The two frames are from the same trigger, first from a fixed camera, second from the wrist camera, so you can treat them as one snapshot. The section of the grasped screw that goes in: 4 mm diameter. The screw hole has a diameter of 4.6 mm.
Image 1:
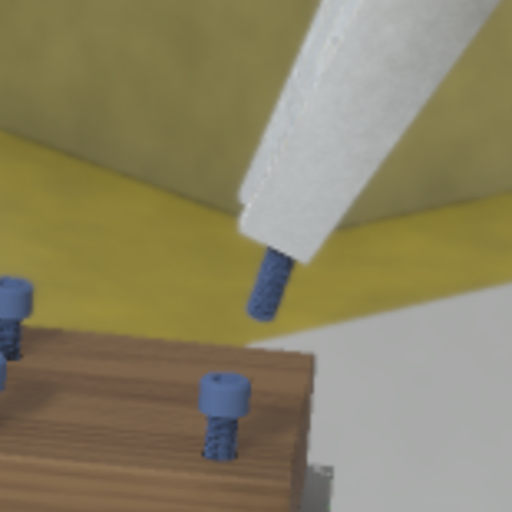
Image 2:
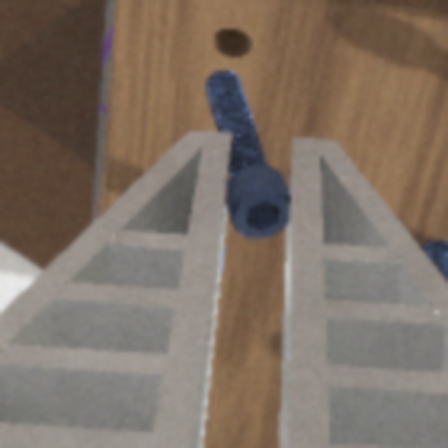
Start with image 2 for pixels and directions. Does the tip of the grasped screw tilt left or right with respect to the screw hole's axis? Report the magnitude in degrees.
Left, 16°

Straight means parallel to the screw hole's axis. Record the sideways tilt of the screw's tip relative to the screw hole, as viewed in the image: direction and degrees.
Left, 16°

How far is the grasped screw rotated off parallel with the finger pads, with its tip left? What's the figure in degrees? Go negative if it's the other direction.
13

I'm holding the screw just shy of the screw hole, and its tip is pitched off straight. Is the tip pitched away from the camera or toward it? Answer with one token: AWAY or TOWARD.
AWAY

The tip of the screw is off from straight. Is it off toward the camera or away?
away

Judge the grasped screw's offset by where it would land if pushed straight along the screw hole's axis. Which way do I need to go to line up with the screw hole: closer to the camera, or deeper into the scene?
Deeper into the scene.

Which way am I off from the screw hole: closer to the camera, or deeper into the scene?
Closer to the camera.
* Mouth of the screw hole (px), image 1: [237, 378]
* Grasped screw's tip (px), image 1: [260, 313]
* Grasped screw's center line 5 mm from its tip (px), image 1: [271, 282]
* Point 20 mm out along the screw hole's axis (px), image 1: [250, 229]
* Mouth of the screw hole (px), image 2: [232, 43]
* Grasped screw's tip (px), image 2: [222, 84]
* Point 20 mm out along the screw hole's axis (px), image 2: [206, 172]
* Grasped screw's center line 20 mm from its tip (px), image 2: [256, 194]
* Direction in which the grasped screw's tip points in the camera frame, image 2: [-0.20, -0.51, 0.84]
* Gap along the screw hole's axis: 8.9 mm
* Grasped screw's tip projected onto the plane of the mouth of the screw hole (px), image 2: [233, 29]
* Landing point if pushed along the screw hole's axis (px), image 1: [254, 380]

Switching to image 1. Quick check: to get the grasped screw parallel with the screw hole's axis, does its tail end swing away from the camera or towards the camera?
Away

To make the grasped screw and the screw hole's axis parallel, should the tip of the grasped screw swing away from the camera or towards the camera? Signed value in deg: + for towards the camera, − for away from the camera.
17
